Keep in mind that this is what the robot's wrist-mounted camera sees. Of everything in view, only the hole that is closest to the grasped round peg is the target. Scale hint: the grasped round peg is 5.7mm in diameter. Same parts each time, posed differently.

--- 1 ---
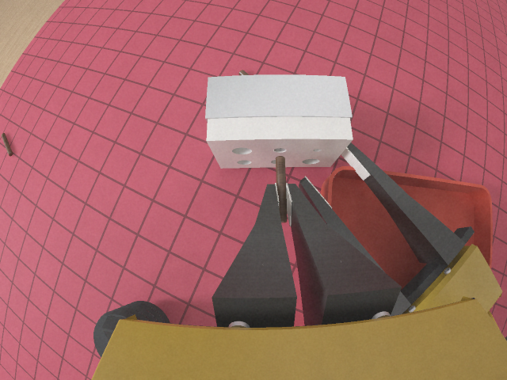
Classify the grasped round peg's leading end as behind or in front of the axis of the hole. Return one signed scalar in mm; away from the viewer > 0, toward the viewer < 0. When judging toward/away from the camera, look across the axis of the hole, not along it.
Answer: 0.0
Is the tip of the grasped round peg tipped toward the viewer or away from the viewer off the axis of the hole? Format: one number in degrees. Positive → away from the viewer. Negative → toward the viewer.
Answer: 0.0
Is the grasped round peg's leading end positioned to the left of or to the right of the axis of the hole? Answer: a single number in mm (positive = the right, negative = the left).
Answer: 0.0
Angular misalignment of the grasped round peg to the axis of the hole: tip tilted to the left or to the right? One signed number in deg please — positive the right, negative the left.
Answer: 0.0

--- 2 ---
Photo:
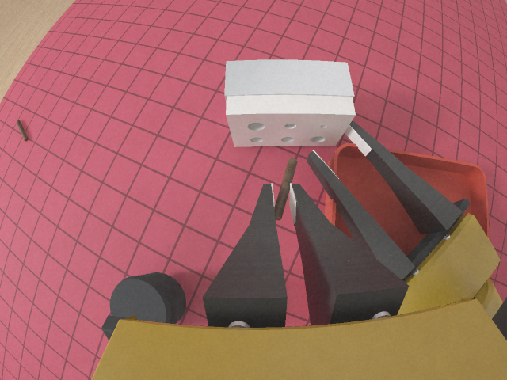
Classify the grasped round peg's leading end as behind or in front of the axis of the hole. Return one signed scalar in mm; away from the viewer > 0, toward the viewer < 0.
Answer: -6.9
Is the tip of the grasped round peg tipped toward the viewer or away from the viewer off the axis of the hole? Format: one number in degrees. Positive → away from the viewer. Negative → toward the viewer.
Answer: +13.2
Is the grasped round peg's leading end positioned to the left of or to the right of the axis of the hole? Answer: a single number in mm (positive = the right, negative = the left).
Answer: +0.4
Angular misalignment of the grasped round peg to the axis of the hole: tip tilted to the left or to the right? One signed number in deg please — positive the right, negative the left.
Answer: +16.1

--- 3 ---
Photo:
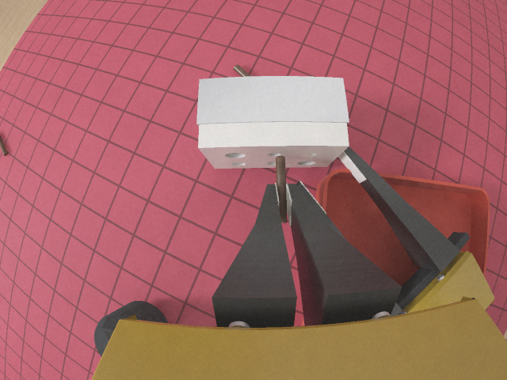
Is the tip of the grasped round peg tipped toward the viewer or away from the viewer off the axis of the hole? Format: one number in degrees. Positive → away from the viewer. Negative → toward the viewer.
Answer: 0.0
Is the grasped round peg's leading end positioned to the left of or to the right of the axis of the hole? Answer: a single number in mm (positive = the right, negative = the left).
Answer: +3.7
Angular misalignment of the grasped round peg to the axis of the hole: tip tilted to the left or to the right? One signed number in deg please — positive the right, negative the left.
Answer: 0.0

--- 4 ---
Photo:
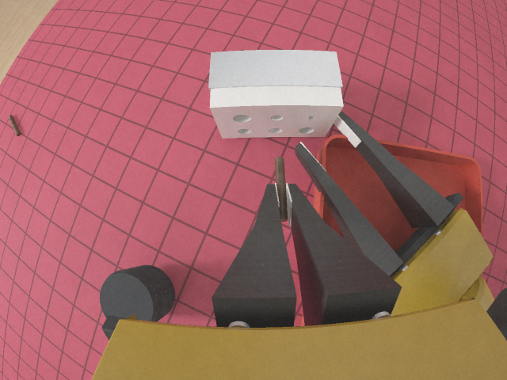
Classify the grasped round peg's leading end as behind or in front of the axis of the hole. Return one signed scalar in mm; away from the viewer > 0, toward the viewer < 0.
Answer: -4.5
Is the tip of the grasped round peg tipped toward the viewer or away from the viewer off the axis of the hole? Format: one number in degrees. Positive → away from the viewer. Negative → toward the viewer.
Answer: +10.0
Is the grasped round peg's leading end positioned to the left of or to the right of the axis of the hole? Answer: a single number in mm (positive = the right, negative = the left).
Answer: +0.3
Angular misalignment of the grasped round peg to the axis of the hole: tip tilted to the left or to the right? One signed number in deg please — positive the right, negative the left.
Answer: -1.5

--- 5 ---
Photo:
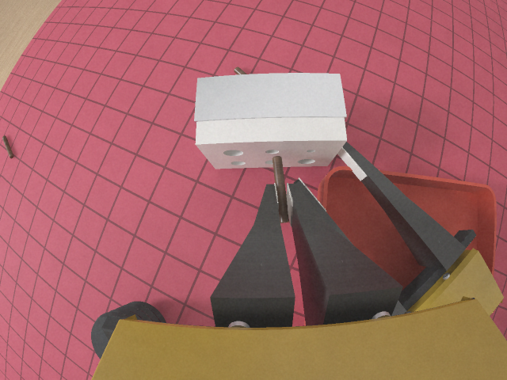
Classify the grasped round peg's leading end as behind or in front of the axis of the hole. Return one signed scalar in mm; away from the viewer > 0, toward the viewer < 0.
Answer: +2.9
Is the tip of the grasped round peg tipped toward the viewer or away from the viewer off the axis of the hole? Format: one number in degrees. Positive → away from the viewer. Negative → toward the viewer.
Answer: -1.5
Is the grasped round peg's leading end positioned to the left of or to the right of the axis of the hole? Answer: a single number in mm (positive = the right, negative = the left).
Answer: +2.6
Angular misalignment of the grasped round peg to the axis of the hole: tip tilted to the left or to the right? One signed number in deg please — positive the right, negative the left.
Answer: -4.8

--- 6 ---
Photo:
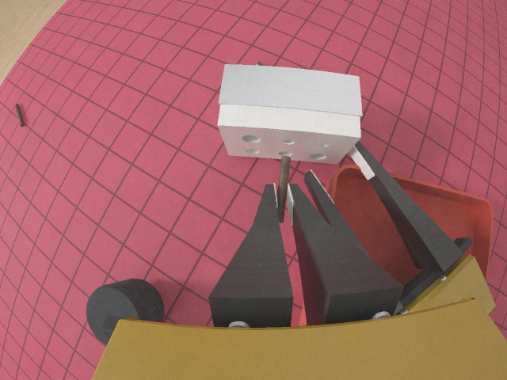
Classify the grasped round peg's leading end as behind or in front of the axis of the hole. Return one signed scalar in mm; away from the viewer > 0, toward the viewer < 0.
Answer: -1.7
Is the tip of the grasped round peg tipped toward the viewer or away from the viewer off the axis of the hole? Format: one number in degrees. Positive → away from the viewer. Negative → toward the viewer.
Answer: -1.7
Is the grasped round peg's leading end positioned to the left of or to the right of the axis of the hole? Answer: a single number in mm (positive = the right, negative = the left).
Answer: -0.8
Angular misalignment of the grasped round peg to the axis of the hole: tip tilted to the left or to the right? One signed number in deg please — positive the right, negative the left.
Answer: +2.9

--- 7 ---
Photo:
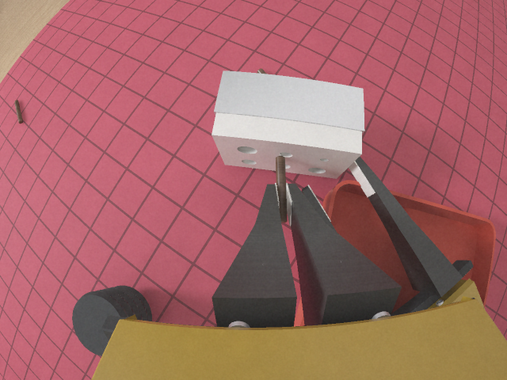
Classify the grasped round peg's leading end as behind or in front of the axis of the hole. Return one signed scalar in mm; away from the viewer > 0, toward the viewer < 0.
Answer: +3.8
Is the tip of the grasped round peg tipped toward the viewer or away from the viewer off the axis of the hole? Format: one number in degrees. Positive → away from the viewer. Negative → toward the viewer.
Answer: -0.6
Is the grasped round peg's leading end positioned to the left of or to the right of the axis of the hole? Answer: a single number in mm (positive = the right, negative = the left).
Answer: -3.2
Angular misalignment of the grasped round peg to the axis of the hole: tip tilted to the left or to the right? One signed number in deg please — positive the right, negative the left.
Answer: -8.2

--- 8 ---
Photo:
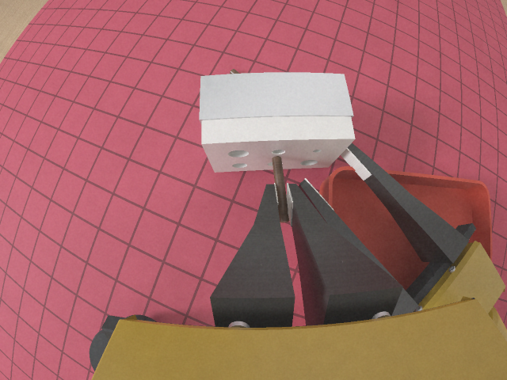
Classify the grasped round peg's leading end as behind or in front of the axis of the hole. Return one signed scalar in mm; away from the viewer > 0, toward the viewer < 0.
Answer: +7.3
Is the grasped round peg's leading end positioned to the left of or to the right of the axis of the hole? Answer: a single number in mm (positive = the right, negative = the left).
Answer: -1.4
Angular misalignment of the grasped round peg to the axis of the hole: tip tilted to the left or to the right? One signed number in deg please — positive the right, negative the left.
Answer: -2.7
